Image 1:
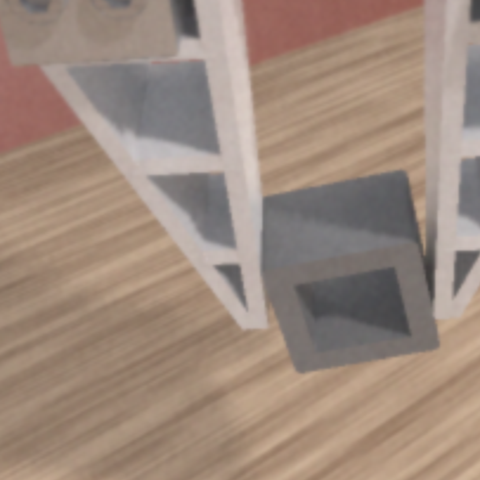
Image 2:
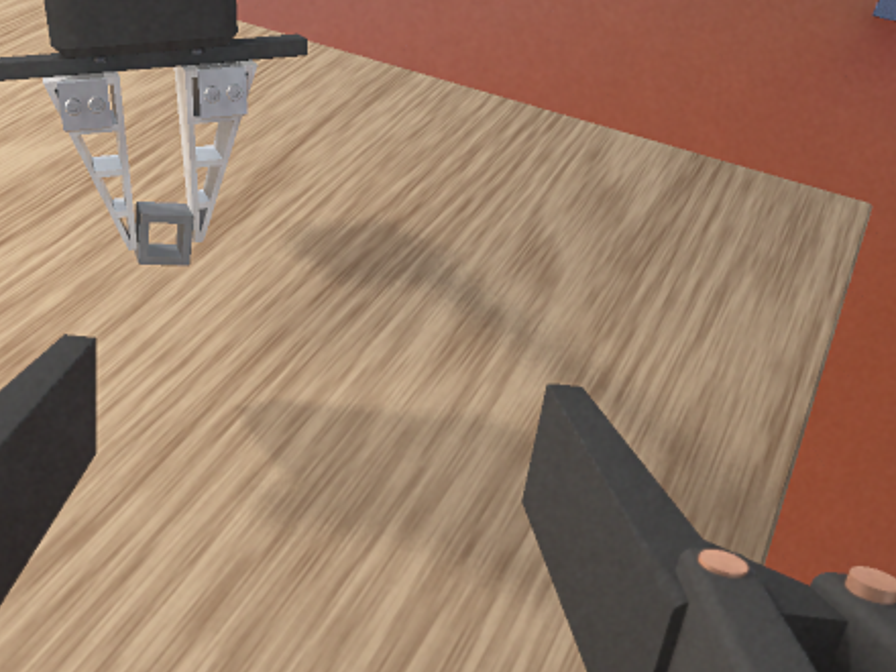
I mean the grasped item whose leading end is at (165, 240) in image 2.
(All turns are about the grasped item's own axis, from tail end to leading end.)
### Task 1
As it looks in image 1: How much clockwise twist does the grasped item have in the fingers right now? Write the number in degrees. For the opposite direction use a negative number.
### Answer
-9
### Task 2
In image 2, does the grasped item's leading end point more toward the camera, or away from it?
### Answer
toward
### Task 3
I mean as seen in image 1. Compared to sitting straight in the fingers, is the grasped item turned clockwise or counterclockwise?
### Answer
counterclockwise
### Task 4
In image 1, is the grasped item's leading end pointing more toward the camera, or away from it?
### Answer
away
